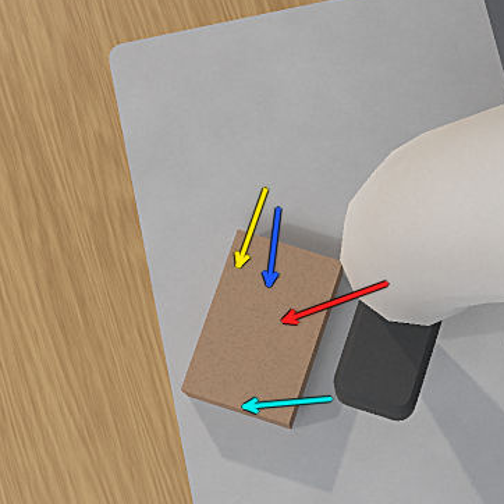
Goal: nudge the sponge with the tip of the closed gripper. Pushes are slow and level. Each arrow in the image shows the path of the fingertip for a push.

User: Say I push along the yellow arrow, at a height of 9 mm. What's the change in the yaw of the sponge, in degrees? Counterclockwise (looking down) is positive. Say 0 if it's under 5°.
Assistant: 9

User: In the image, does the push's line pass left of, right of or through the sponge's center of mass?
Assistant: Left of it

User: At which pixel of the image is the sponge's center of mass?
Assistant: (264, 329)

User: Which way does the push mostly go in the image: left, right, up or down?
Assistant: down
